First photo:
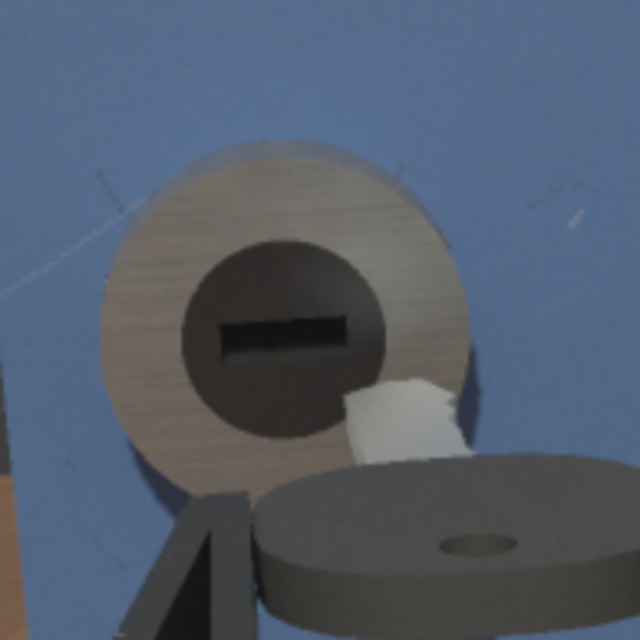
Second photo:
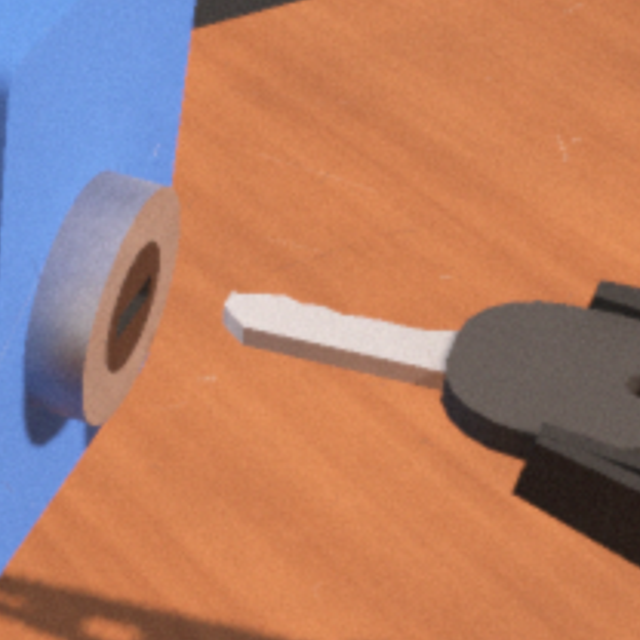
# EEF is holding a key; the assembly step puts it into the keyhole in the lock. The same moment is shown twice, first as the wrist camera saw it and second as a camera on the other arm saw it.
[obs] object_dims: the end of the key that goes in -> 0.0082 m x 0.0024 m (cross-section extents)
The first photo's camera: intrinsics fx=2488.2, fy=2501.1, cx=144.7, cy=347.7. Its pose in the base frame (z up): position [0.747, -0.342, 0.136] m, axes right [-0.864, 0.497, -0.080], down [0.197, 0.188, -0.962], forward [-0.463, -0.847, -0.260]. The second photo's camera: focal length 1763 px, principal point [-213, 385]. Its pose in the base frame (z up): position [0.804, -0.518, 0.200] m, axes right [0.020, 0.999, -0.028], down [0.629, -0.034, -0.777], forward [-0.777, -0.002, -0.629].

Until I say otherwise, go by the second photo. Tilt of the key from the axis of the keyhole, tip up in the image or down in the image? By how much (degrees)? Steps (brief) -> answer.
Tip at [227, 308]
30 mm back along its center line: [528, 375]
If it were straight, that would be at [522, 394]
The difference has a component of 20.3 px up in the image
At about 10.29 px/mm, that's 20.3 / 10.29 = 2.0 mm
Its tail end leans asin(2.0 / 30) = 4° that way, so its tip points down in the image
=> down, 4 deg
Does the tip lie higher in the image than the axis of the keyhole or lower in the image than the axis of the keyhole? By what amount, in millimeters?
higher, 2.7 mm
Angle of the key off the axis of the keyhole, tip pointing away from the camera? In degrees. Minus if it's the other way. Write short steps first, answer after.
If it were straight, the key would be seen about 78° from end-on
It's seen about 78° from end-on
Its tail end leans 78 - 78 = 0°
=> 0
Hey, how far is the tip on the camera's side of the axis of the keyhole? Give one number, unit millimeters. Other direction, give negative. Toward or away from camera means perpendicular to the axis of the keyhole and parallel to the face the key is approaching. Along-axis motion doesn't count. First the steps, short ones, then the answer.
The second photo: tip at [227, 308], keyhole at [133, 307]
The first photo: tip at [404, 398], keyhole at [283, 340]
Let g be the gap along the axis, d the offset away from the second photo's camera, and s the offset downward in the second photo
s ≈ -2.7 mm
In the second photo it looks 9.3 mm out along the axis: 0.97 g + 0.25 d = 9.3
In the first photo it looks 7.7 mm across the axis (right is positive): 0.79 d - 0.61 s = 7.7
Solving: g = 7.6 mm, d = 7.7 mm
=> -7.7
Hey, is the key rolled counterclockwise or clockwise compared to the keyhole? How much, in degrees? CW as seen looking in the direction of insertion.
0 deg
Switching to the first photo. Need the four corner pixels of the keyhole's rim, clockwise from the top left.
[218, 324], [346, 315], [348, 357], [221, 365]
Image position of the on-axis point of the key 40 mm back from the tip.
[478, 574]
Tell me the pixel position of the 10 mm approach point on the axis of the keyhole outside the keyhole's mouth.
[286, 380]
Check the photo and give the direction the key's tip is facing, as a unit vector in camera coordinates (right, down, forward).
[0.01, -0.20, 0.98]
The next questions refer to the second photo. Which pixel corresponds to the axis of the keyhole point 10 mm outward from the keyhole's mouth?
[226, 335]
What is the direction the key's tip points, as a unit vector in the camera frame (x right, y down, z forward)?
[-0.87, -0.24, 0.43]
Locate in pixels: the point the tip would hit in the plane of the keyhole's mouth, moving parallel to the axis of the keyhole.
[158, 288]
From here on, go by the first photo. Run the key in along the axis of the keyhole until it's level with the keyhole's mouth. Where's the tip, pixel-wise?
[397, 367]
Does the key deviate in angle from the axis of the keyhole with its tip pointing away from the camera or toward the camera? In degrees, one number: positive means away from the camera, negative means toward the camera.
3
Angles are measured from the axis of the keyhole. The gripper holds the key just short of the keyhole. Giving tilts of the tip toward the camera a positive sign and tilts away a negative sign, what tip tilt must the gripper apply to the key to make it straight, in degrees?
+3°
